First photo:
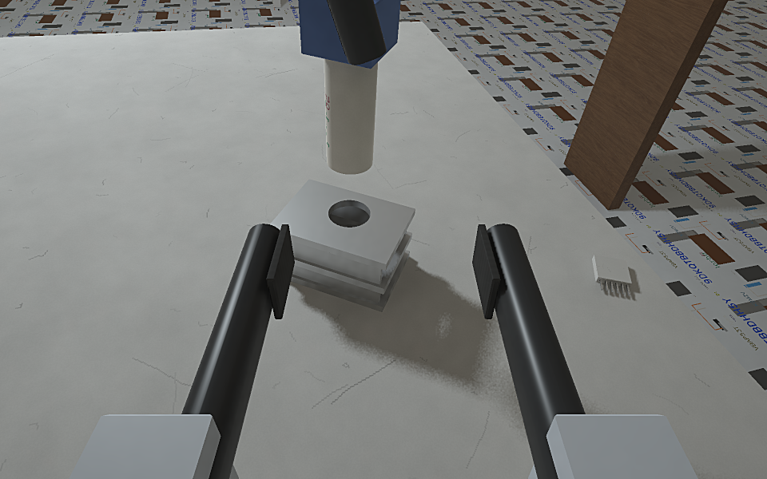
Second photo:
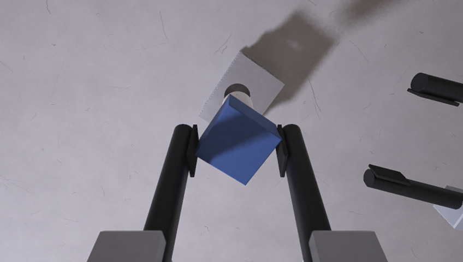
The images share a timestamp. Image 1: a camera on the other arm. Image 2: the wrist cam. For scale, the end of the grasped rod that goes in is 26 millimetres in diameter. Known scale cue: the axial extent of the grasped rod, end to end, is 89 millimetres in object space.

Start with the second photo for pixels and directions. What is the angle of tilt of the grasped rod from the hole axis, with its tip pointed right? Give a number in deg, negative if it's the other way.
0

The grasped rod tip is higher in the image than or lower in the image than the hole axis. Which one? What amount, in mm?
0 mm

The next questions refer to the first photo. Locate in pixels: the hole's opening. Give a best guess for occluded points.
[349, 213]

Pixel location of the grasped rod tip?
[349, 161]

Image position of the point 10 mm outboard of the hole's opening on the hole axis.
[349, 200]

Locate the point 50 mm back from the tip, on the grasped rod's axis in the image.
[350, 75]

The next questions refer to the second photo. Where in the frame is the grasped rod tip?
[237, 106]

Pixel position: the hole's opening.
[237, 96]

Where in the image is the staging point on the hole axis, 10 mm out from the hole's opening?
[237, 98]

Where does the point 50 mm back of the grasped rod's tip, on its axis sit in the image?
[237, 124]

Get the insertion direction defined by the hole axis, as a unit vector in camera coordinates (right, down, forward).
[0.00, -0.35, 0.94]

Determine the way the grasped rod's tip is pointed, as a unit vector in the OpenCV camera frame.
[0.00, -0.34, 0.94]

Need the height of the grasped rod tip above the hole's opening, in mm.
39 mm

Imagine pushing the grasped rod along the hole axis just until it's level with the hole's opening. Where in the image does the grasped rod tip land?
[237, 96]

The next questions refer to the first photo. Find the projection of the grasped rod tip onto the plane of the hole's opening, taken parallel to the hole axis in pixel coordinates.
[349, 213]
